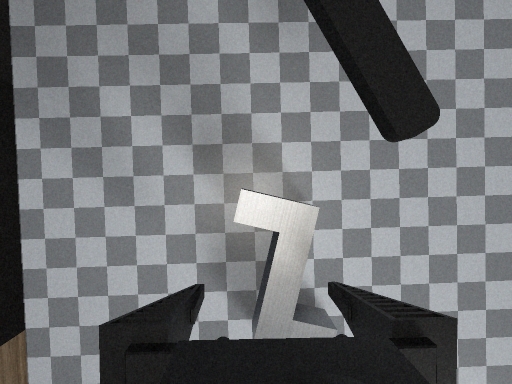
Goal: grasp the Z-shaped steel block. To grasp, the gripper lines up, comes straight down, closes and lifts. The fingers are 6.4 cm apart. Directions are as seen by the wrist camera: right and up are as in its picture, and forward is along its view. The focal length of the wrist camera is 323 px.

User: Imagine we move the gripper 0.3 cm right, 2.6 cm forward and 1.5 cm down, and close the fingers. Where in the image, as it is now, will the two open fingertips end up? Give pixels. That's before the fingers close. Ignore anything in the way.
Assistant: (217, 302) and (323, 300)

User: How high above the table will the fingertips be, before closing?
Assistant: 0.7 cm

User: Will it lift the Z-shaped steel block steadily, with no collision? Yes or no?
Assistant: Yes
